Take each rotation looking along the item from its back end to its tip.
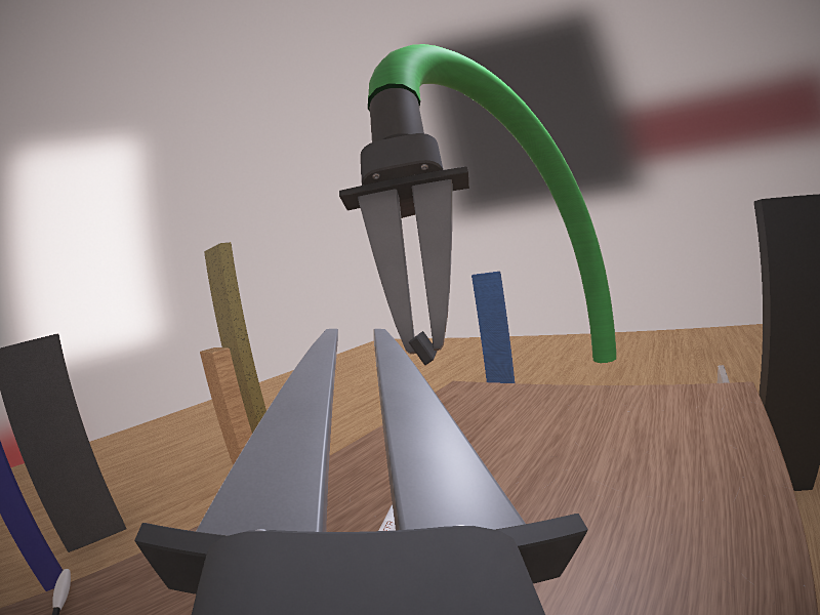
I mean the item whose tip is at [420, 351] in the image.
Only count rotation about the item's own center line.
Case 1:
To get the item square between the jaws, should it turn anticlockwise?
Yes
